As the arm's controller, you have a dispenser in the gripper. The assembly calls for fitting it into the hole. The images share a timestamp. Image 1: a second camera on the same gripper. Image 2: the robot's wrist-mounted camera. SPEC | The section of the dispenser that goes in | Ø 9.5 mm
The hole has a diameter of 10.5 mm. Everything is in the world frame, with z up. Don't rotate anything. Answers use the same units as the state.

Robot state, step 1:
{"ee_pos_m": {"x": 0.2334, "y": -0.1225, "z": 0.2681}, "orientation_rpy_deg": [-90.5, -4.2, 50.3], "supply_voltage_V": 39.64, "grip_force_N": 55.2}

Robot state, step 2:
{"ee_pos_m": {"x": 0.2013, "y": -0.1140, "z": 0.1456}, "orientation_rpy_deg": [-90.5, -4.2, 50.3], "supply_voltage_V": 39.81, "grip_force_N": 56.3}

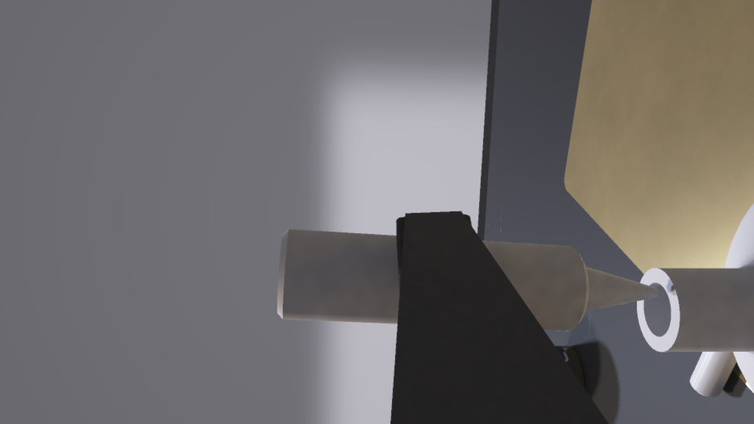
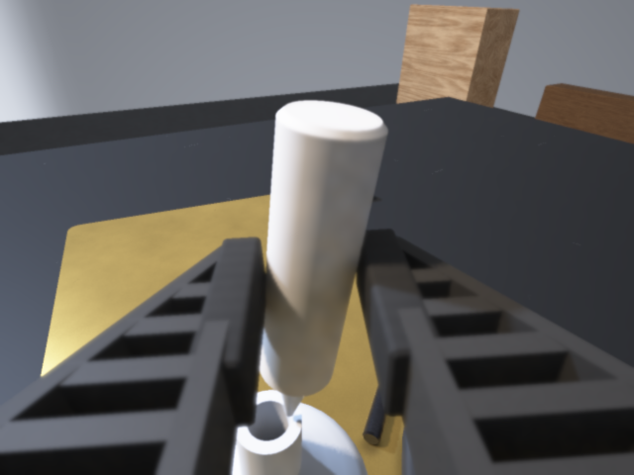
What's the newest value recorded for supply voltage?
39.81 V

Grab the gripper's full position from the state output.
{"x": 0.2013, "y": -0.1140, "z": 0.1456}

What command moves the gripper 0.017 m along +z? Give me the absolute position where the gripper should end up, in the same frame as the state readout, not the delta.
{"x": 0.2013, "y": -0.1140, "z": 0.1626}

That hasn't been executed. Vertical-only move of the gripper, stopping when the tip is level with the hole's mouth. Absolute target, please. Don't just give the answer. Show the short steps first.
Now at {"x": 0.2013, "y": -0.1140, "z": 0.1456}
Move by {"x": 0.0000, "y": 0.0000, "z": -0.0021}
x: 0.2013 + 0.0000 = 0.2013
y: -0.1140 + 0.0000 = -0.1140
z: 0.1456 - 0.0021 = 0.1435
Answer: {"x": 0.2013, "y": -0.1140, "z": 0.1435}
